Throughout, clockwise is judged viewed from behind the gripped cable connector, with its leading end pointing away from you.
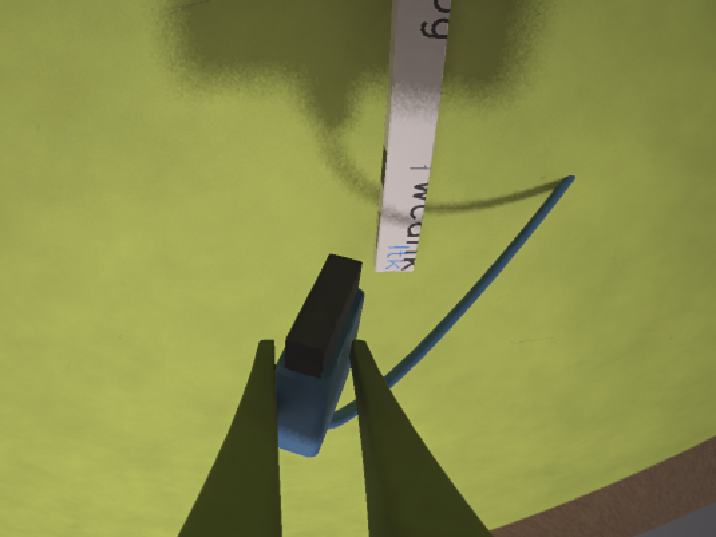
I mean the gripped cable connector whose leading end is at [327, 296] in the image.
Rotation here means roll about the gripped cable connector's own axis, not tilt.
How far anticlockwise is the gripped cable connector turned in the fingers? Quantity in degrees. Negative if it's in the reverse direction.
22
